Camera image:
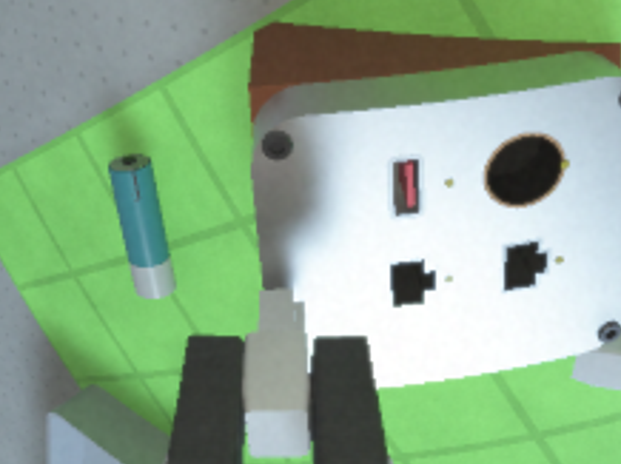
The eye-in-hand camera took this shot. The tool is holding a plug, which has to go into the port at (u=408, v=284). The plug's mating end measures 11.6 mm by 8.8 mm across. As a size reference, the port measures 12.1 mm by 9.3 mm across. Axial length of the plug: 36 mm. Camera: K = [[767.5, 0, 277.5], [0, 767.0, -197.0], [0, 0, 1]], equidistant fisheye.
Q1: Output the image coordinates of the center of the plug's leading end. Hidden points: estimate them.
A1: [277, 310]
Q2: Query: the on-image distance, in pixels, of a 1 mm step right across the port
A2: 4.9
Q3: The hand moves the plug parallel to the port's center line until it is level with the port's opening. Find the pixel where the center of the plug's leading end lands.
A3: [277, 300]
